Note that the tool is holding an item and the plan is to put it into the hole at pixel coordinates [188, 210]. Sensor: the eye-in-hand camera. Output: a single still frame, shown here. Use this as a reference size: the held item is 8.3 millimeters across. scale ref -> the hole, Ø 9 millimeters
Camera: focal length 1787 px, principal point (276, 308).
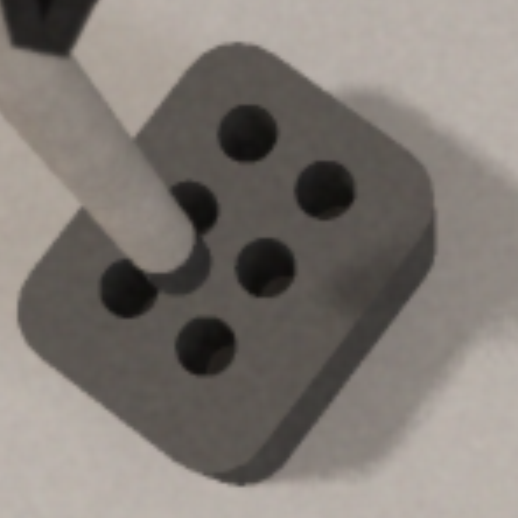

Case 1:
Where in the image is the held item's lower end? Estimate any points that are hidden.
(180, 265)
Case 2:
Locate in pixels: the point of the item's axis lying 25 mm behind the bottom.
(135, 208)
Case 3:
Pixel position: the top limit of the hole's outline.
(188, 180)
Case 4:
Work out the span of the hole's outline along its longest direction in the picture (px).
61
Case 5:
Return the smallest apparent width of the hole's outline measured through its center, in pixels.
59
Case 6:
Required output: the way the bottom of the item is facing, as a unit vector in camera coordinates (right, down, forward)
[0.15, 0.23, 0.96]
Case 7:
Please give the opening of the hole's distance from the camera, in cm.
26.4 cm
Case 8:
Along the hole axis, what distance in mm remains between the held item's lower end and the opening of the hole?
Can't tell exactly when looking along the axis: roughly 32 to 59 mm. A look from the side would settle it.
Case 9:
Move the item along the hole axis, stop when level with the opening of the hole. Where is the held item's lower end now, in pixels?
(221, 312)
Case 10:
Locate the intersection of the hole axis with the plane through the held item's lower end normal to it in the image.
(141, 145)
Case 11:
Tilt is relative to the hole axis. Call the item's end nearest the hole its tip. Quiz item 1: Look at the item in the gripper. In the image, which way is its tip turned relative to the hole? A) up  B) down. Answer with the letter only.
B
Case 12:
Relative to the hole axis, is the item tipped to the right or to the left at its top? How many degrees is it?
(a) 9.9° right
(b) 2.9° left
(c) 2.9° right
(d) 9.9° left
b
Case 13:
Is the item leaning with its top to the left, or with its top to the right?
Top to the left
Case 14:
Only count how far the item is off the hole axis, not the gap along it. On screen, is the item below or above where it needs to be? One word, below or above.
below
